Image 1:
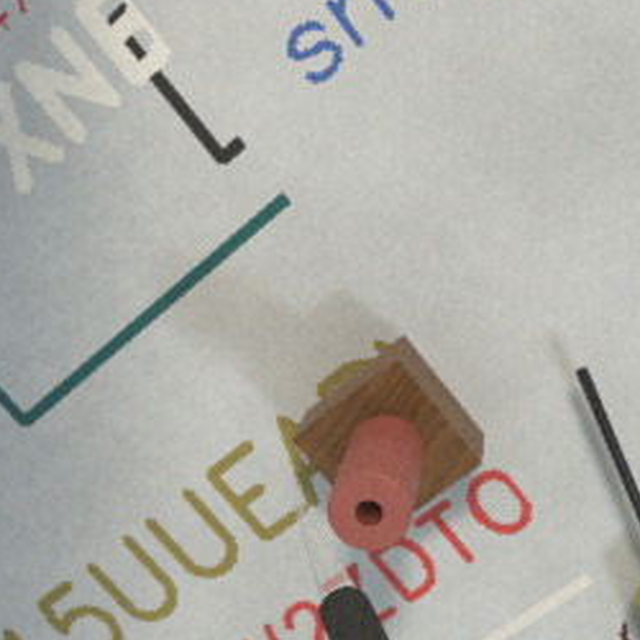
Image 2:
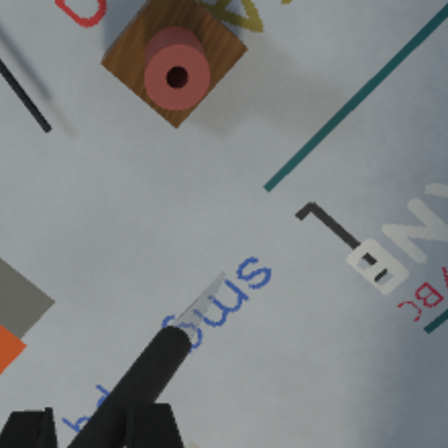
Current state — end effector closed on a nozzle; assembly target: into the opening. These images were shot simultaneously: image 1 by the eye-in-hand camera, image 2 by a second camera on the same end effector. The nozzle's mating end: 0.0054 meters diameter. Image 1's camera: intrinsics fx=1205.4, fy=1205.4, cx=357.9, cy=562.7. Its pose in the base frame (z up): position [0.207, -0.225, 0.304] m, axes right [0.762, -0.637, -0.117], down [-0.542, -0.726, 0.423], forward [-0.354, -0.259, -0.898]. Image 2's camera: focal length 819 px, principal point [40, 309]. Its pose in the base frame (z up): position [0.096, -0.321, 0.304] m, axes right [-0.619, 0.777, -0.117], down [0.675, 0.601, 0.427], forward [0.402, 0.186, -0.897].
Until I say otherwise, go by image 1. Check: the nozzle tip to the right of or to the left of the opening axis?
Left

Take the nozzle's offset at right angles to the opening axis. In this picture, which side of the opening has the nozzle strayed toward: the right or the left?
It has strayed toward the left.

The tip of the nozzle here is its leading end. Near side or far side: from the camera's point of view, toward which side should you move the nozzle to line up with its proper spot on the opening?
Far side

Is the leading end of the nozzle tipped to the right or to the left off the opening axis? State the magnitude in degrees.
Left, 20°
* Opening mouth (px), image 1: [368, 513]
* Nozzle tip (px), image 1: [295, 501]
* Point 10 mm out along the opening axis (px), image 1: [363, 531]
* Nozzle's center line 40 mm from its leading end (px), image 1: [355, 631]
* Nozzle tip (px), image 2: [223, 274]
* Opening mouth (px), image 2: [177, 77]
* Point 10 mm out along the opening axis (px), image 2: [178, 83]
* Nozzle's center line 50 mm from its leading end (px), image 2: [143, 382]
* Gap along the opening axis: 71.3 mm
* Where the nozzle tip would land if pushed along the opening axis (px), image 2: [203, 181]
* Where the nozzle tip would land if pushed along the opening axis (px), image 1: [351, 372]

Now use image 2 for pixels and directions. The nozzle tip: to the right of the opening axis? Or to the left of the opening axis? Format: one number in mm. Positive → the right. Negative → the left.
10.0

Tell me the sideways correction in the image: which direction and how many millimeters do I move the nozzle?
Left, 10.0 mm

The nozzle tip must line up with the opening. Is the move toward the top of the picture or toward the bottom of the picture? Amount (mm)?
Up, 30.2 mm

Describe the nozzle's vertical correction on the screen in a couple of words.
Move it up
